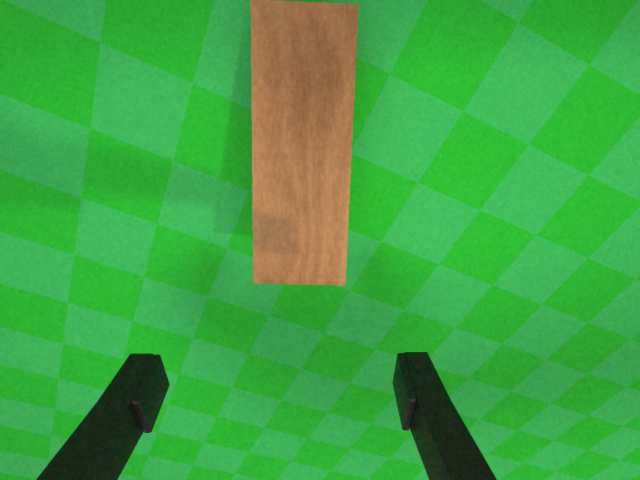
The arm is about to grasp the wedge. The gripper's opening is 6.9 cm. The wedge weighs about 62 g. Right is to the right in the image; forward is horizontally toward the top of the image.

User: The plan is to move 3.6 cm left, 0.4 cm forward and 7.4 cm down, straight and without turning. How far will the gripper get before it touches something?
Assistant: About 7.0 cm
